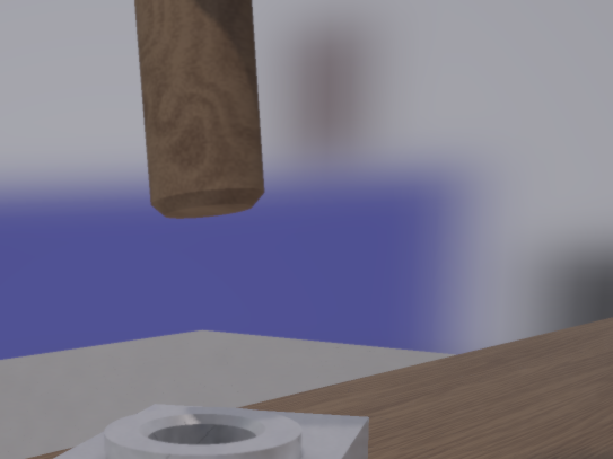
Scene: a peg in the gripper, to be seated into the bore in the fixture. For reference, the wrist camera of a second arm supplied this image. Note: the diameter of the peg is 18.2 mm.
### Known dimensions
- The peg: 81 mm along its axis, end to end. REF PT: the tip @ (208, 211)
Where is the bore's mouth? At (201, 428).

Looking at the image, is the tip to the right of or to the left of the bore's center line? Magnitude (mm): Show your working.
Tip at (208, 211), bore at (201, 428)
Gap along the axis ≈ 35.7 mm
Pushed straight in, it lands at (210, 427)
Its miss has a component of 9.3 px right
Scale that way ≈ 5.94 px/mm
Offset = 9.3 / 5.94 = 1.6 mm
So: Right, 1.6 mm
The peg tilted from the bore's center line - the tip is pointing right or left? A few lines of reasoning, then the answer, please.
Tip at (208, 211)
30 mm back along its center line: (193, 16)
If it were straight, that would be at (205, 8)
The difference has a component of 11.9 px left
At about 6.55 px/mm, that's 11.9 / 6.55 = 1.8 mm
Its tail end leans asin(1.8 / 30) = 3° that way, so its tip points right
So: Right
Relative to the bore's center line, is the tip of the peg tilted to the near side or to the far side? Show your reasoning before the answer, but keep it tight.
If it were straight, the peg would be seen about 91° from end-on
It's seen about 97° from end-on
Its tail end leans 97 - 91 = 6° to the far side, so its tip points to the near side
So: Near side
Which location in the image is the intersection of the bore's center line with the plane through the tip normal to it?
(198, 211)
